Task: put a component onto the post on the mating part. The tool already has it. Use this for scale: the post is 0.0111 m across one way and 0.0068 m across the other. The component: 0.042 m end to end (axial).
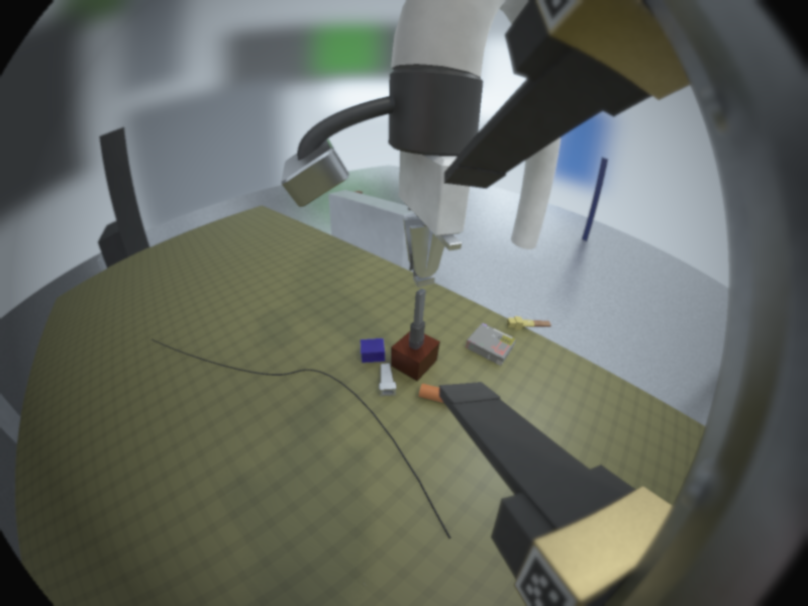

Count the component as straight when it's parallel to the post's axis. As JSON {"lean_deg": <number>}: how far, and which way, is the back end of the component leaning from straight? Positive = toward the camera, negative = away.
{"lean_deg": 11}

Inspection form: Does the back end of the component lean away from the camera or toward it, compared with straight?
The back end leans 11° toward the camera.

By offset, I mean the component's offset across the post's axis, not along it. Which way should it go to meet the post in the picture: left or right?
Left

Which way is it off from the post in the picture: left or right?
Right

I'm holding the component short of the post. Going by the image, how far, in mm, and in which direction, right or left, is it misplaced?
2.2 mm, right

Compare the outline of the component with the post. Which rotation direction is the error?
Clockwise

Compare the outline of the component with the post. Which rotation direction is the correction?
Counterclockwise

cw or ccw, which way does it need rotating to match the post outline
ccw
